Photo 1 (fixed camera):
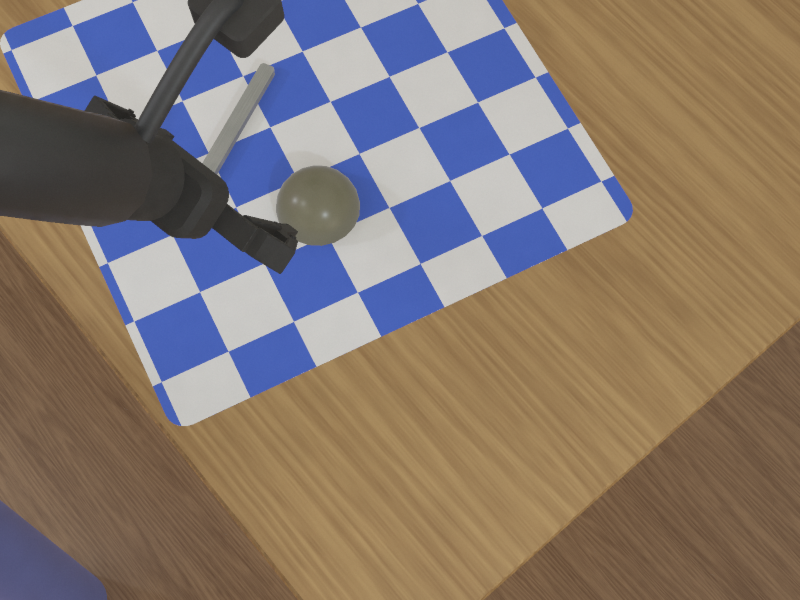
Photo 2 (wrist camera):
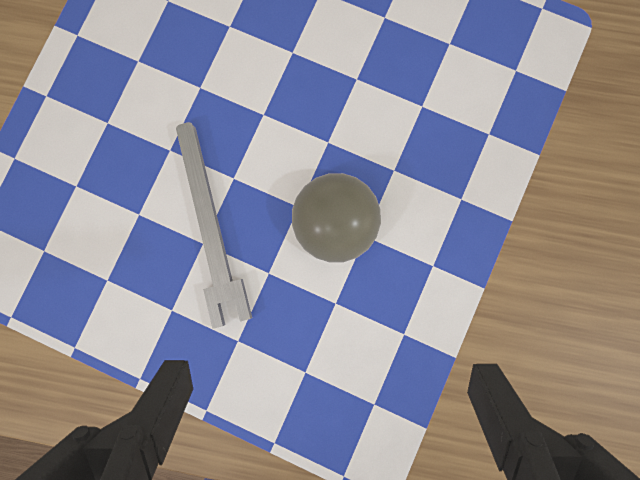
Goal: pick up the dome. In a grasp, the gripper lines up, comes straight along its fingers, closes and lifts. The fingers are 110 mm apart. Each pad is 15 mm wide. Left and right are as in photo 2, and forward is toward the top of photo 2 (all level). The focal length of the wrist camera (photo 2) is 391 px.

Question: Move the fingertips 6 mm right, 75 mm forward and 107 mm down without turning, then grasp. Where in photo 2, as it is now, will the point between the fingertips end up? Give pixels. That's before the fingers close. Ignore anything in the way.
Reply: [338, 222]

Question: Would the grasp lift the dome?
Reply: No.
